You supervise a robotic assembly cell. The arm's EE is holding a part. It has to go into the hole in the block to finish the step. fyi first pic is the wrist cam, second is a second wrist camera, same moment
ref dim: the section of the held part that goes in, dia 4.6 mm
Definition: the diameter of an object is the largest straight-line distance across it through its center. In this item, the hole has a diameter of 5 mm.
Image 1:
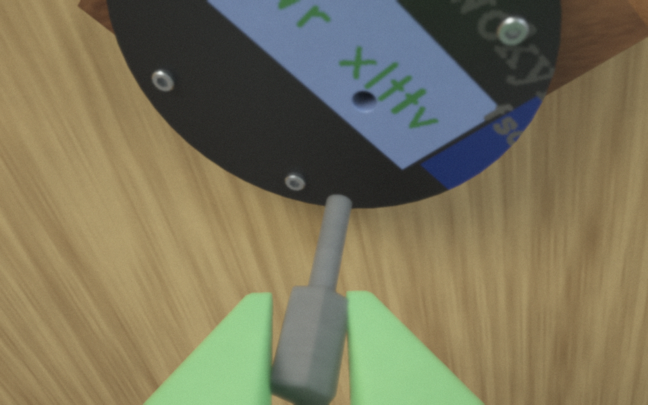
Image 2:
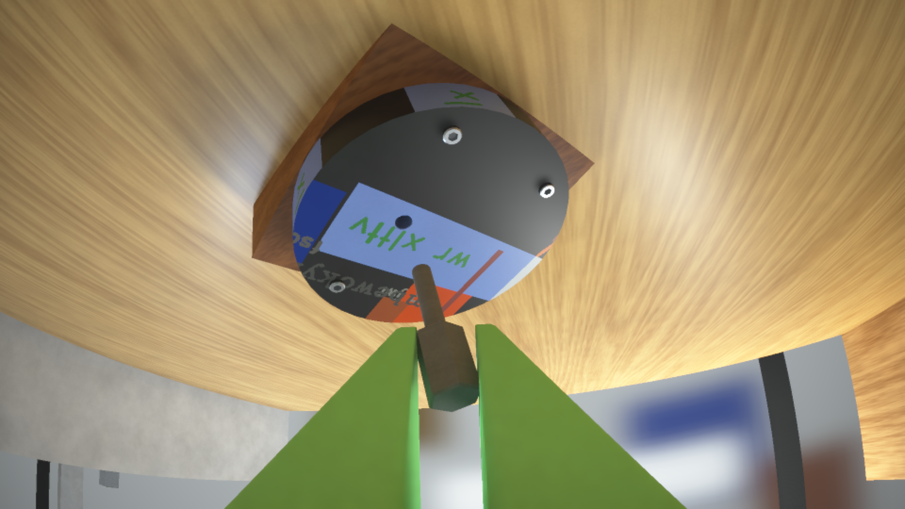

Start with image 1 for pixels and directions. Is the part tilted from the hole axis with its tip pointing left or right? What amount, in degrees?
3° left
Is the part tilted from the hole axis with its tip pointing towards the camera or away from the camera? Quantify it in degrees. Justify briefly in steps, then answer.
Tip at [339, 202]
30 mm back along its center line: [306, 361]
If it were straight, that would be at [298, 352]
The difference has a component of 7.7 px away from the camera
At about 2.98 px/mm, that's 7.7 / 2.98 = 2.6 mm
Its tail end leans asin(2.6 / 30) = 5° that way, so its tip points towards the camera
=> 5° towards
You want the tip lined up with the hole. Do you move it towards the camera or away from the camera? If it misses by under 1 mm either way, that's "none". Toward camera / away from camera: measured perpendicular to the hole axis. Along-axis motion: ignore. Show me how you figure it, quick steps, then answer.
Image 1: tip at [339, 202], hole at [364, 101]
Image 2: tip at [421, 271], hole at [403, 222]
Let g be the gap along the axis, d the offset away from image 1's camera, and s the offset to the right in image 1
s ≈ 0.6 mm
In image 1 it looks 18.5 mm out along the axis: 0.61 g + 0.79 d = 18.5
In image 2 it looks 12.2 mm out along the axis: 0.68 g - 0.71 d - 0.18 s = 12.2
Solving: g = 23.6 mm, d = 5.2 mm
=> towards
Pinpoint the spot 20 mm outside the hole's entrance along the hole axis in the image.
[345, 168]
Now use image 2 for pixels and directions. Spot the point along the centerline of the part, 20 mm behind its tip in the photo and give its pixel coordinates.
[438, 337]
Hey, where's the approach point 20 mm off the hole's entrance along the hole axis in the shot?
[419, 274]
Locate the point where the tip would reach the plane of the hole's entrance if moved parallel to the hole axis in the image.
[402, 208]
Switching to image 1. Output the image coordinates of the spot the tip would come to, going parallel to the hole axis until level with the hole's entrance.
[361, 121]
